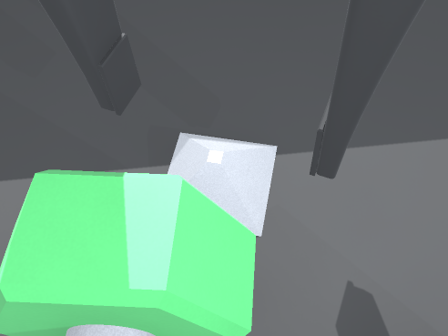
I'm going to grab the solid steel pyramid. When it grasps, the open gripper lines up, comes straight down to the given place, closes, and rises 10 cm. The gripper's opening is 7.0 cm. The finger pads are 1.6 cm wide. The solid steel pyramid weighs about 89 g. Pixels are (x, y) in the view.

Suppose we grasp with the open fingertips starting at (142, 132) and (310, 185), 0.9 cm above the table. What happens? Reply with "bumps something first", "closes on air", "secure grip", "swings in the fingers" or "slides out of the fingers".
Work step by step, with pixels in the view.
Way in: clear.
The fingers overlap it by 0.8 cm from their tips.
They meet a corner or a slope.
That's too steep for friction to hold.
Answer: slides out of the fingers
